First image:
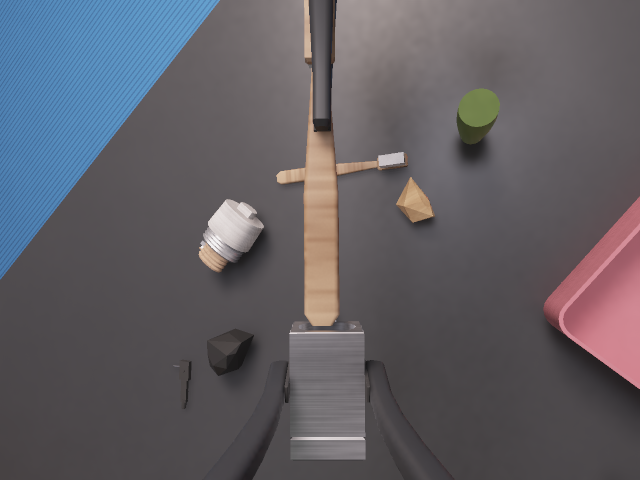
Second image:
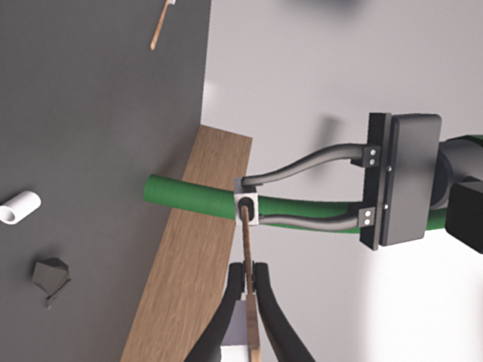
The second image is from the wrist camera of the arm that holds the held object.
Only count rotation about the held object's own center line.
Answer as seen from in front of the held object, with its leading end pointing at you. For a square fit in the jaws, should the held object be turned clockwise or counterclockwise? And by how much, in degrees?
2° counterclockwise
